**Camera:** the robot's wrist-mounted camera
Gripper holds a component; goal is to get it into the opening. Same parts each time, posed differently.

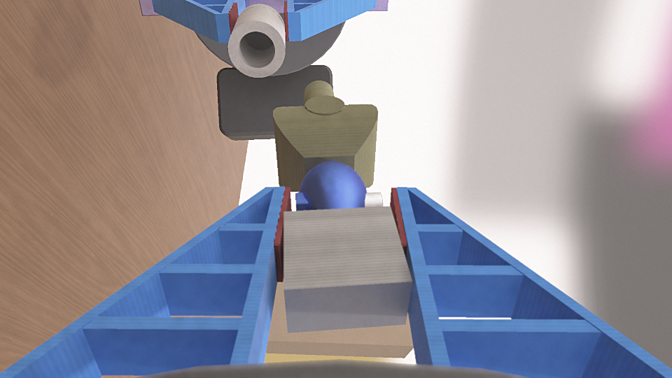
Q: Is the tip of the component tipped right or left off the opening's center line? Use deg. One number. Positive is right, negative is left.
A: +0.1
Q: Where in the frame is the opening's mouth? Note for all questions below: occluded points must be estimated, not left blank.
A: (256, 50)
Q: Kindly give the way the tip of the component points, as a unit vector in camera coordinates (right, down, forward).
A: [-0.09, -0.60, 0.80]

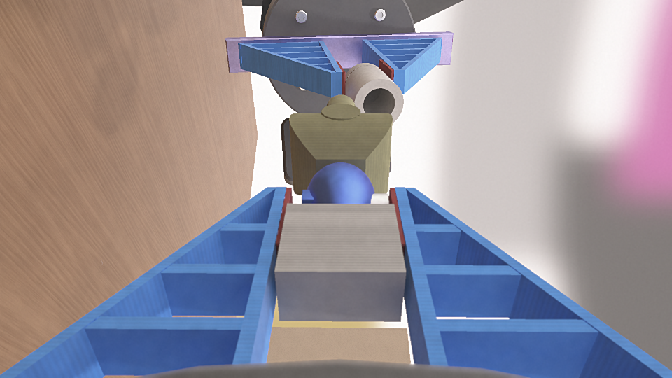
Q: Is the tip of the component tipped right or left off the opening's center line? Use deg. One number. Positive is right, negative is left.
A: +8.2
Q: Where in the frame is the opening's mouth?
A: (379, 104)
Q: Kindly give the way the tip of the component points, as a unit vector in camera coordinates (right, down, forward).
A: [0.01, -0.52, 0.85]

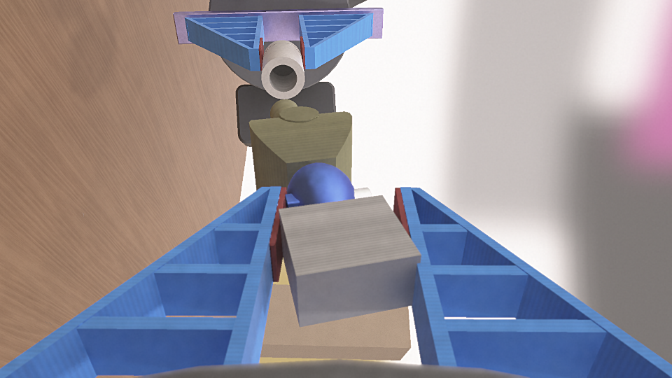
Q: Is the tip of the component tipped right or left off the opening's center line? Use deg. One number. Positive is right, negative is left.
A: -7.8
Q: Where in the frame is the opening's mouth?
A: (283, 78)
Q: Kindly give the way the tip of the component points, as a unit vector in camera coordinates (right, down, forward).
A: [-0.24, -0.49, 0.83]

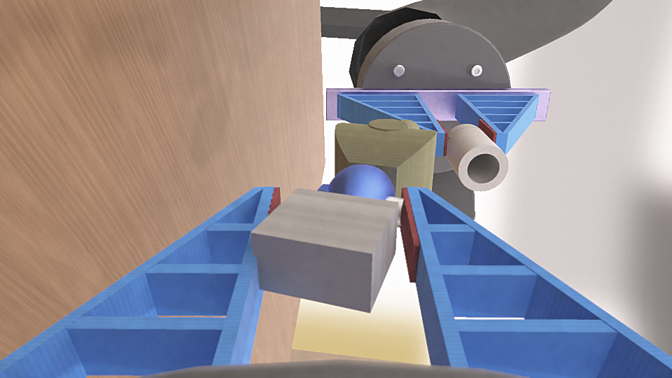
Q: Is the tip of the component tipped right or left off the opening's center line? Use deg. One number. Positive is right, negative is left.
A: +18.3
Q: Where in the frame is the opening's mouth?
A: (483, 168)
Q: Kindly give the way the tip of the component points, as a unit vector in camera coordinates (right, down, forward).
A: [0.32, -0.38, 0.87]
